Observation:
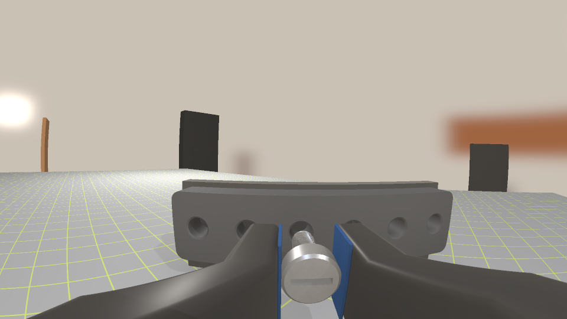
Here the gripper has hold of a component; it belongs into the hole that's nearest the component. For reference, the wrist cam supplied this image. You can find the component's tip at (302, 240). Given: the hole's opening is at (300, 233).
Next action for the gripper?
It's lined up and straight, so slide it straight in.

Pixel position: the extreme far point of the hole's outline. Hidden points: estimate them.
(302, 243)

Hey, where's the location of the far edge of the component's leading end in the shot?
(304, 249)

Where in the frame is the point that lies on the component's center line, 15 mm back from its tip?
(306, 258)

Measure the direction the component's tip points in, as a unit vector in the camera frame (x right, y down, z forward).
[0.00, -0.01, 1.00]

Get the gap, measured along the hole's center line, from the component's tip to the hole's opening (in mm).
8.2

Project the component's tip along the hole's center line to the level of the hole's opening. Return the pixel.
(300, 232)

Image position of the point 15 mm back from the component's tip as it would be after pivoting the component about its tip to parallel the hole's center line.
(306, 258)
